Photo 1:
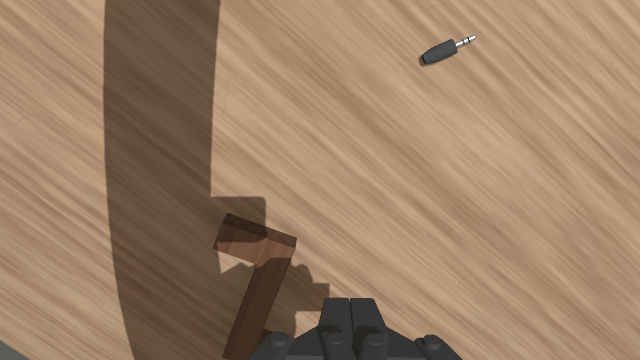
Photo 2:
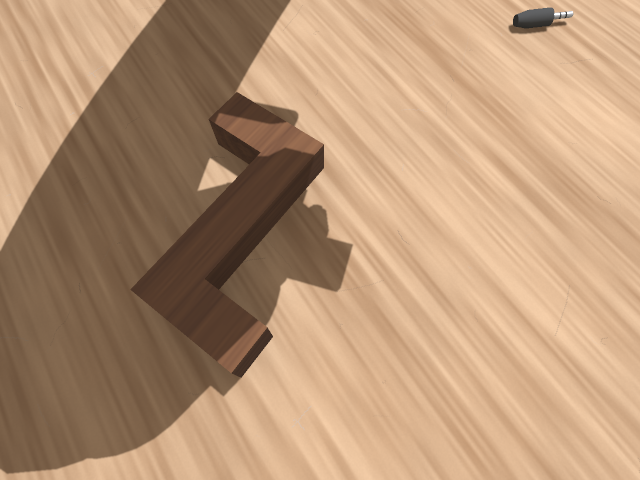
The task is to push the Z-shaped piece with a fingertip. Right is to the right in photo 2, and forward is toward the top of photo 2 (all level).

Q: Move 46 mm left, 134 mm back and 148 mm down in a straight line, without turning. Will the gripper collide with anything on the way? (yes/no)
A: no
